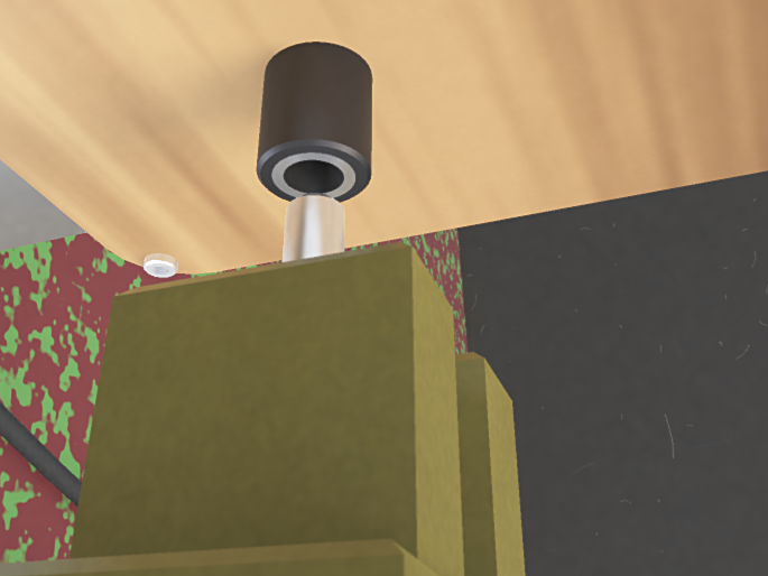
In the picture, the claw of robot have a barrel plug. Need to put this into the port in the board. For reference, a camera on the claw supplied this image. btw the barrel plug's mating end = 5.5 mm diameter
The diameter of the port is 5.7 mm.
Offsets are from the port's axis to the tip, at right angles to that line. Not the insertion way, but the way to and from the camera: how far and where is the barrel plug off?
0.7 mm too far from the camera
